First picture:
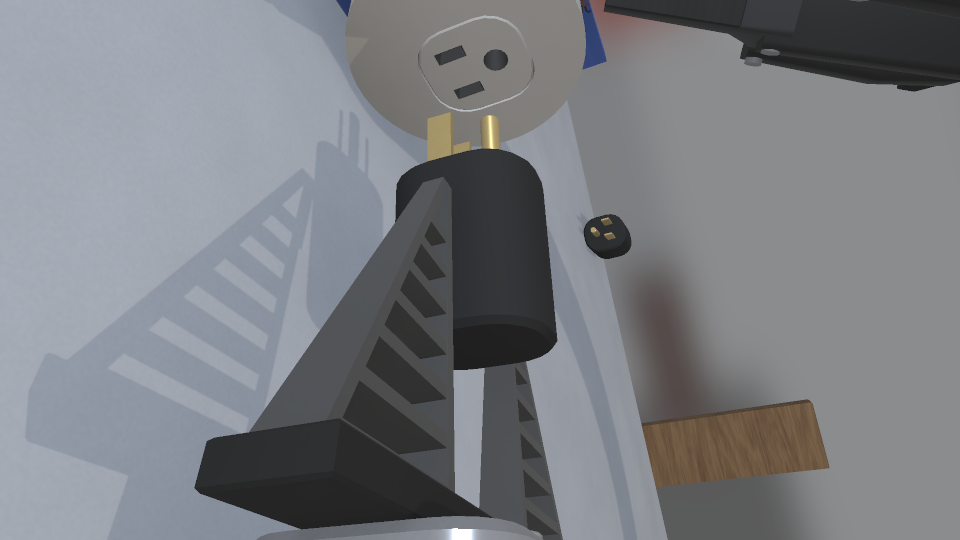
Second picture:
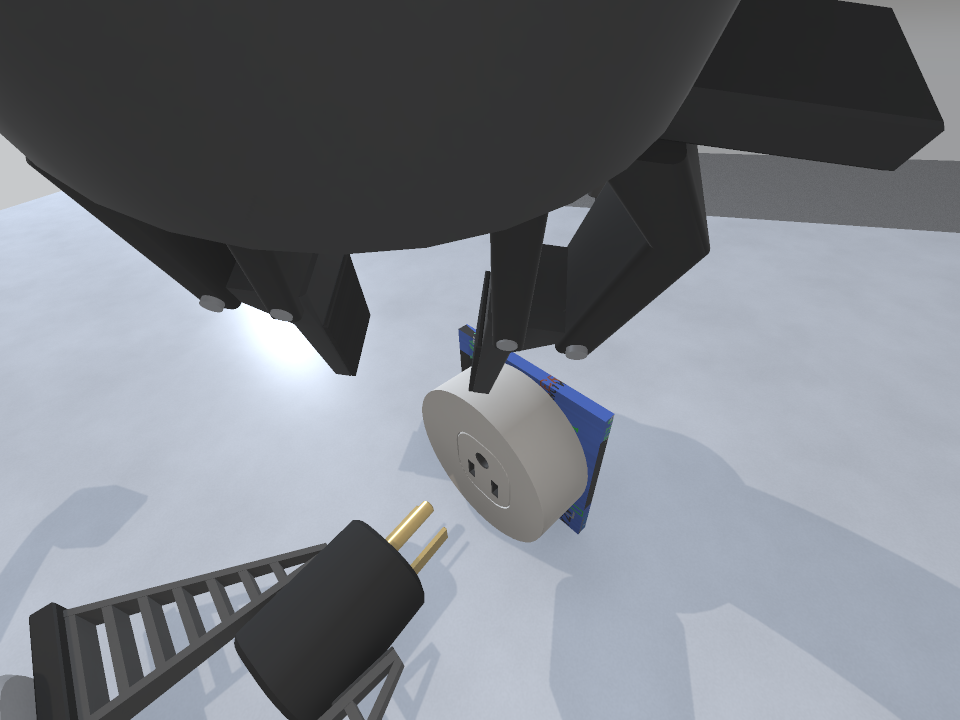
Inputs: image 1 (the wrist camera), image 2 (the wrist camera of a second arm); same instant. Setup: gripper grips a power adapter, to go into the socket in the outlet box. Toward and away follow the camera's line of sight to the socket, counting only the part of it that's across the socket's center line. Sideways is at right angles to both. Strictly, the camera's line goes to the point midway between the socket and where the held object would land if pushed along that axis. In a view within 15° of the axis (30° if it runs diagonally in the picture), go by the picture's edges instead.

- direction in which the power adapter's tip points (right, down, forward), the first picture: [-0.03, -0.90, 0.43]
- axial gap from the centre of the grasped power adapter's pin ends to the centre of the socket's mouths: 23.8 mm
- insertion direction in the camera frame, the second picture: [0.74, -0.46, 0.49]
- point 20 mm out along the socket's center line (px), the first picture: [476, 114]
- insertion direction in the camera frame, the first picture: [0.00, -0.82, 0.58]
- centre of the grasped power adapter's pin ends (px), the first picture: [468, 125]
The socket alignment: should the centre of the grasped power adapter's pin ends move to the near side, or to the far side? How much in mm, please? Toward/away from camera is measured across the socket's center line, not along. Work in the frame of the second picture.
2.0 mm to the near side
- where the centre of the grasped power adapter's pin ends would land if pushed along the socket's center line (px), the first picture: [469, 68]
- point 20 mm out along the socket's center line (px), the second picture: [440, 504]
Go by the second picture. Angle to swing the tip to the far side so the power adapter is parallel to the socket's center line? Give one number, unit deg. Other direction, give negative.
-3
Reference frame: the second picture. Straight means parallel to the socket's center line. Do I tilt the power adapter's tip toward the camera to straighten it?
Yes.
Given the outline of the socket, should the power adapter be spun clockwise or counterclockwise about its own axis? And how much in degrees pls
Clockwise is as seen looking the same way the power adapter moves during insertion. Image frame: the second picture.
2 degrees counterclockwise
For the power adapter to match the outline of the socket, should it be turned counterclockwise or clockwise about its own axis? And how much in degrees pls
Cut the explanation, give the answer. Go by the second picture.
2 degrees counterclockwise
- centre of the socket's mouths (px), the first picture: [476, 67]
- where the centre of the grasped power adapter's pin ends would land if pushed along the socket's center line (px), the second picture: [481, 473]
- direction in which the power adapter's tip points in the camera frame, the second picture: [0.62, -0.55, 0.55]
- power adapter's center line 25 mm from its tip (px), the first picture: [470, 208]
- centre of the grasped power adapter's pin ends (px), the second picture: [431, 513]
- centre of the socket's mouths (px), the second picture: [482, 470]
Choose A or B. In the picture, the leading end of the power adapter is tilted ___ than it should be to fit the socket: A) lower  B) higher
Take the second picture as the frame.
B
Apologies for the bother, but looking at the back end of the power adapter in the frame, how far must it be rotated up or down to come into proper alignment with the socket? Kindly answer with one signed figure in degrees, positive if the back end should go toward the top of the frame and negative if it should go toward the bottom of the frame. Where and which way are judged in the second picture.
+9°
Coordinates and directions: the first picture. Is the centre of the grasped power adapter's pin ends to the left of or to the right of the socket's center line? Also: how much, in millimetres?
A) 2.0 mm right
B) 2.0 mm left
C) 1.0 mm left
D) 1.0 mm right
B
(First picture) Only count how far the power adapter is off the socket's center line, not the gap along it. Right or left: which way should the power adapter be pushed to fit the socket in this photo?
It should be pushed to the right.
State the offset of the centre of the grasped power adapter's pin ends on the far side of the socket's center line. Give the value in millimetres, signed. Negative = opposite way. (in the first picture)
+0.5
